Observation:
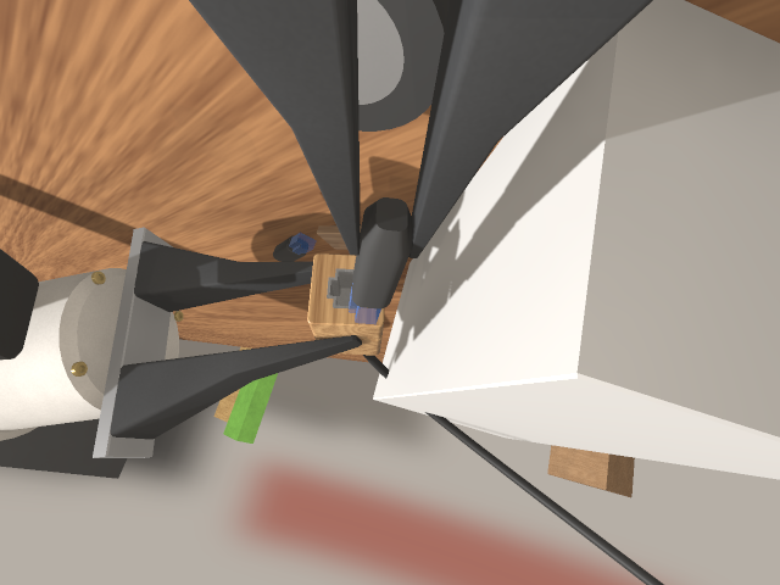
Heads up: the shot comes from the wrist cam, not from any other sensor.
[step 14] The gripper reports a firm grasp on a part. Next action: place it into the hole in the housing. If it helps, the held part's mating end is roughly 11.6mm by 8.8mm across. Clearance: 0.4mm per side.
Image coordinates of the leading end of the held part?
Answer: (366, 307)
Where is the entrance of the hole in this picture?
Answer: (348, 288)
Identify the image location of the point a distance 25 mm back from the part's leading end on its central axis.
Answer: (376, 270)
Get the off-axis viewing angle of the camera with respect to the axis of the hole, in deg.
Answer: 22.4
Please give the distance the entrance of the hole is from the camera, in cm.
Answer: 13.8 cm
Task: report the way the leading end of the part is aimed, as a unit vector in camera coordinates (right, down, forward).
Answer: [-0.16, 0.43, 0.89]
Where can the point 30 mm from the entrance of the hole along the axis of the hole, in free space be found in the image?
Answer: (343, 245)
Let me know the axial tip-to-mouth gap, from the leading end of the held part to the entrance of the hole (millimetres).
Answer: 2.0
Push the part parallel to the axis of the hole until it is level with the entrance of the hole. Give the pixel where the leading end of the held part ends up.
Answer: (366, 309)
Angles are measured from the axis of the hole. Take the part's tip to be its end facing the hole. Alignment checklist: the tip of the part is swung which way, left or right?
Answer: left
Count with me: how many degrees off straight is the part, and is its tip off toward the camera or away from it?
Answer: 3.6 degrees, toward the camera.
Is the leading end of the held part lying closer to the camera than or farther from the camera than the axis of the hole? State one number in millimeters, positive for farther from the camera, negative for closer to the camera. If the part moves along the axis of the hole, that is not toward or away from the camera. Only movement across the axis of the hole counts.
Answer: -7.7
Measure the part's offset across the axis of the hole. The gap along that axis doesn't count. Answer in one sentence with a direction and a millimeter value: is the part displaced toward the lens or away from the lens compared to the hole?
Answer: It is displaced 7.7 mm toward the lens.
